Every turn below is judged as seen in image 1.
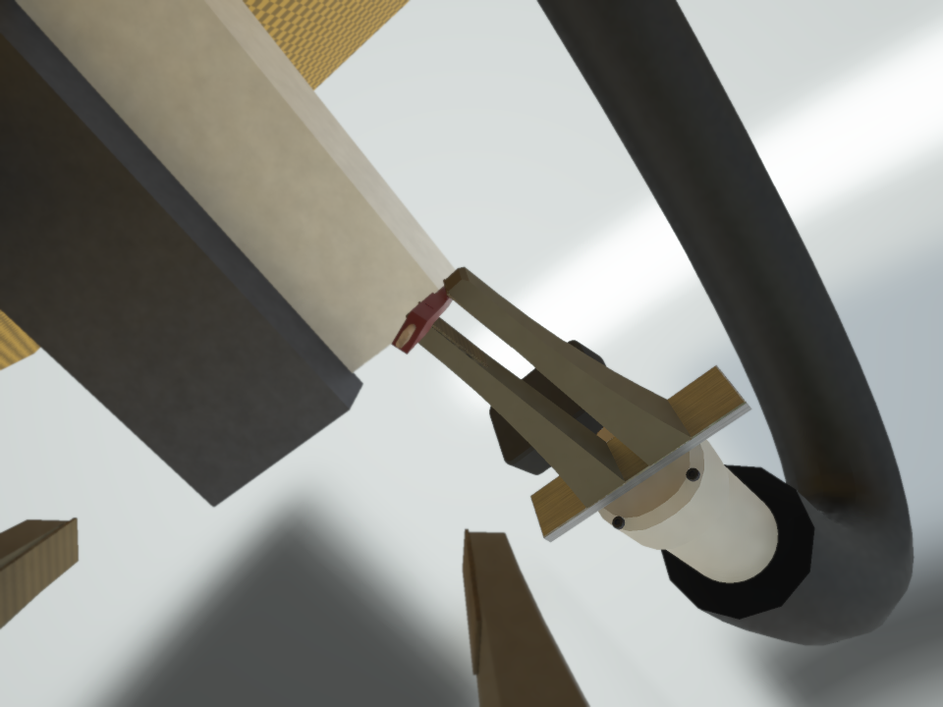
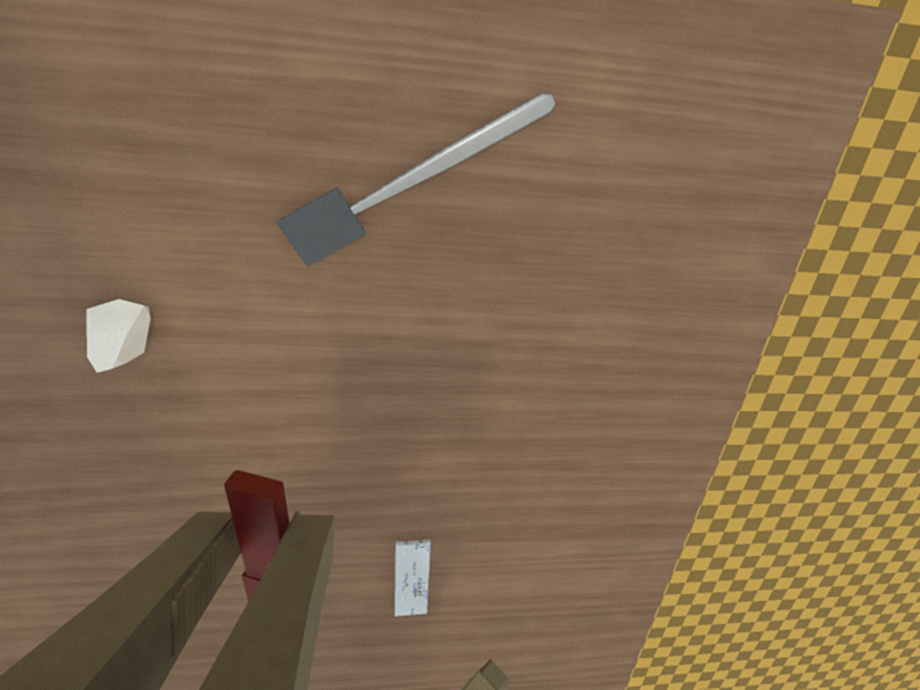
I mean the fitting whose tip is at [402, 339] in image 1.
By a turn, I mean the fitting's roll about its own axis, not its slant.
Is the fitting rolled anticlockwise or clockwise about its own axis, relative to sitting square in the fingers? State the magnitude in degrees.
Anticlockwise, 16°

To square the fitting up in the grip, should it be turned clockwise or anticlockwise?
Clockwise
